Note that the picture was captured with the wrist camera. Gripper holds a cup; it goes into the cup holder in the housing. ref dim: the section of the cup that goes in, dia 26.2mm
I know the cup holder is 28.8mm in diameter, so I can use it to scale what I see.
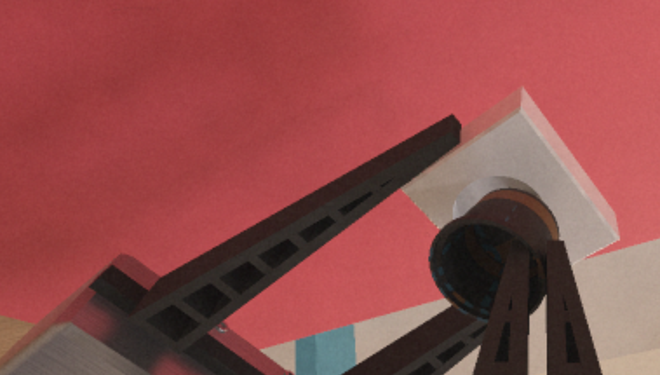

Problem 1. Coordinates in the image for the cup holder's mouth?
(499, 217)
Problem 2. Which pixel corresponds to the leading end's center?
(515, 229)
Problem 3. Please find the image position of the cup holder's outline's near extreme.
(502, 176)
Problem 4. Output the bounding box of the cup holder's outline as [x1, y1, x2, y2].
[452, 176, 546, 256]
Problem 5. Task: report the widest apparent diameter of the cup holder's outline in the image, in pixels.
94
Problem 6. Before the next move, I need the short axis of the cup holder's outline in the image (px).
79
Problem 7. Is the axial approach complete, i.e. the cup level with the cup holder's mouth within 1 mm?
no
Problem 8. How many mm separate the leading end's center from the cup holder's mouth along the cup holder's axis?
11.7 mm
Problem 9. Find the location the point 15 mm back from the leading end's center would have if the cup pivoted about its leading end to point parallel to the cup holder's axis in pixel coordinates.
(513, 261)
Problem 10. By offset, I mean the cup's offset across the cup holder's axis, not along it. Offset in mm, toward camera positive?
3.9 mm
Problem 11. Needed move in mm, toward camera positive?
-3.9 mm
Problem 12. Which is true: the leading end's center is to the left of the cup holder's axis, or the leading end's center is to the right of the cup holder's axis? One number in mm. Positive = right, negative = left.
+4.8
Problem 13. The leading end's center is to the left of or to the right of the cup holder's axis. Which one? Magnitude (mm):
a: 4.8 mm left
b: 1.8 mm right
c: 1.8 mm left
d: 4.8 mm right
d
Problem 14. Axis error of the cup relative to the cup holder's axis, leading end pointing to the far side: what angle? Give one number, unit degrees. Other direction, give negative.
+2
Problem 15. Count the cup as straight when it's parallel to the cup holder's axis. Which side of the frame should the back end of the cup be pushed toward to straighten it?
Right
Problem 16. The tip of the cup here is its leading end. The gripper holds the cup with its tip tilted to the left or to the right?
The tip is tilted to the right.
